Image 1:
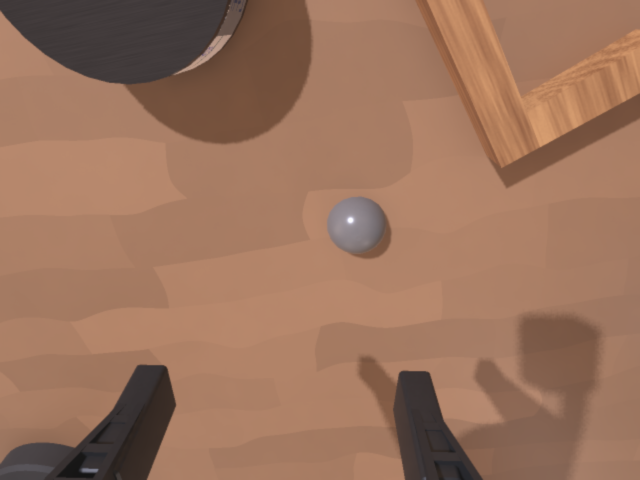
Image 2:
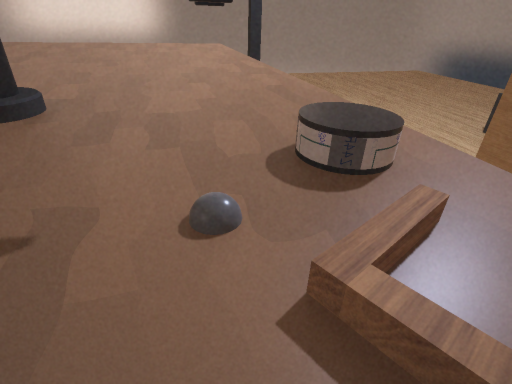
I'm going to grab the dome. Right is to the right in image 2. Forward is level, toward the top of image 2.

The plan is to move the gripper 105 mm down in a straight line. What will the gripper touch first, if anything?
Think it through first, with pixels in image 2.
Path of the gripper's tip: (210, 4) to (217, 189)
Height above the table: 109 mm to 4 mm
After 95 mm, a finger hits the dome at (214, 201).
Answer: The dome
